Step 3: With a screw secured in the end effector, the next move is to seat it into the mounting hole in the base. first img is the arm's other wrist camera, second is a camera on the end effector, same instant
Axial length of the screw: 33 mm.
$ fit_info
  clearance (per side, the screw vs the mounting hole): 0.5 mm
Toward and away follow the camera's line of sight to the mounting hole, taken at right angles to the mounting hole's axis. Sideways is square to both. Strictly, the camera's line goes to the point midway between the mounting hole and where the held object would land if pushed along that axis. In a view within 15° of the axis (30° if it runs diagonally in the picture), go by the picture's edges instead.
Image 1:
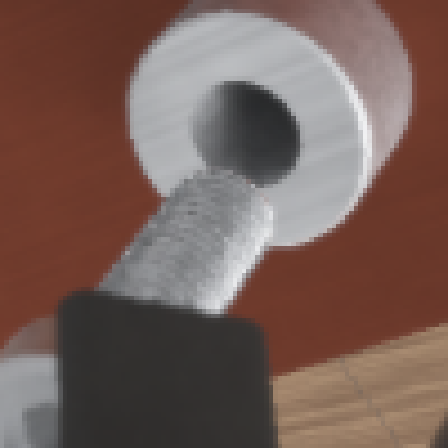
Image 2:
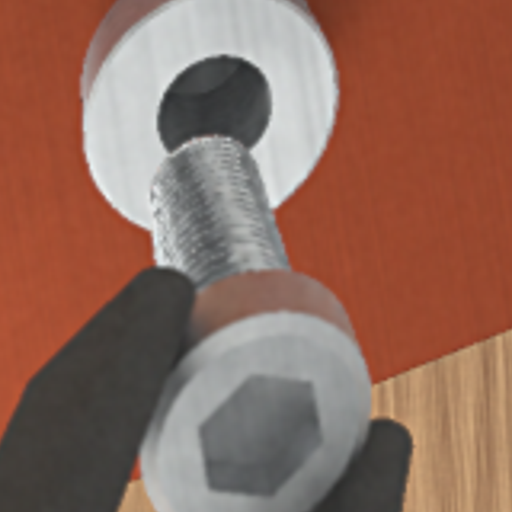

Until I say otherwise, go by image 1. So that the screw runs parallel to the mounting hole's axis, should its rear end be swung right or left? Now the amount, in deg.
left, 1°
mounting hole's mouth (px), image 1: [245, 134]
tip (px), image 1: [223, 215]
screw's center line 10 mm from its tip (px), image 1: [176, 279]
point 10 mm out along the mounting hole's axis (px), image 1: [197, 193]
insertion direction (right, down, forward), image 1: [0.43, -0.47, 0.77]
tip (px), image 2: [204, 187]
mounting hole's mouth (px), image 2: [215, 111]
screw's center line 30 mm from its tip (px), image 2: [255, 408]
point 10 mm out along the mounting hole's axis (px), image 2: [228, 155]
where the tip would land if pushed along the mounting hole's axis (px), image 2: [192, 137]
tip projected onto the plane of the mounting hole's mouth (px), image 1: [272, 151]

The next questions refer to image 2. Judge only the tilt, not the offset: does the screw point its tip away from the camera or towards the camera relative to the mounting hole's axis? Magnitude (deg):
towards, 3°

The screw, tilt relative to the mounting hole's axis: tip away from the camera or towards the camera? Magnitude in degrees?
towards, 3°
